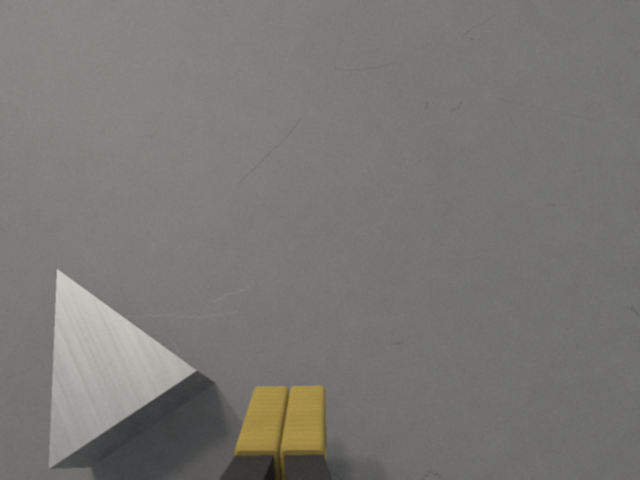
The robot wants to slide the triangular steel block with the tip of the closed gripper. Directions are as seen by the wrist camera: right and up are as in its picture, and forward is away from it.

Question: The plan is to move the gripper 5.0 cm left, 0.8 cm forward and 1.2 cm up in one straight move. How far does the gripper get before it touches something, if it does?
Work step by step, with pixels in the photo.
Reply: Path of the gripper's tip: (290, 410) to (95, 350)
Height above the table: 1.2 cm to 1.1 cm
After 1.5 cm, a finger hits the triangular steel block at (197, 371).
Answer: About 1.5 cm

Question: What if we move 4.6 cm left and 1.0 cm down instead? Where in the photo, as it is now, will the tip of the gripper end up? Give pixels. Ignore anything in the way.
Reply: (95, 452)

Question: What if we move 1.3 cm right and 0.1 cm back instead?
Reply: (347, 412)

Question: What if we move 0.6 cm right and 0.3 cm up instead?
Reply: (314, 398)

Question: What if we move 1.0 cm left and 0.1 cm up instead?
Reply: (248, 406)

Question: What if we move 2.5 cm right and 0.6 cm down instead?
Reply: (395, 435)
